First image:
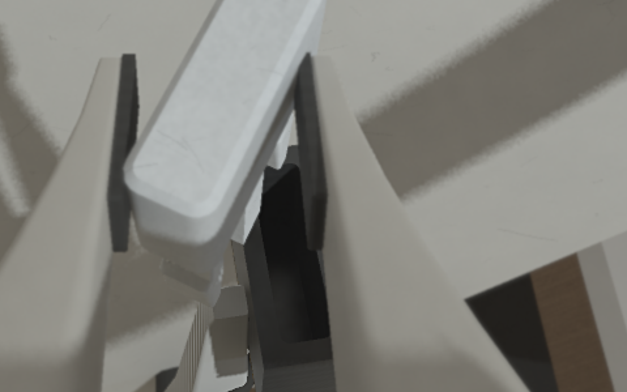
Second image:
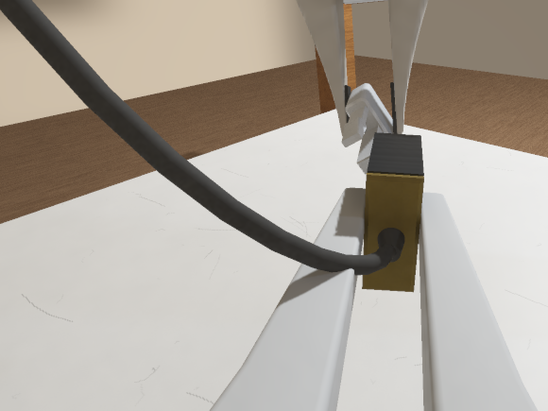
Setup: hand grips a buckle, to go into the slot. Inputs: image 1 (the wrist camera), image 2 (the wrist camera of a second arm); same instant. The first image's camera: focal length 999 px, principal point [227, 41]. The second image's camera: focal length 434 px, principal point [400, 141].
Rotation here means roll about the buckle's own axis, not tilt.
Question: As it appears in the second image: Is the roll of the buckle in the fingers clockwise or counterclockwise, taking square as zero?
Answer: counterclockwise
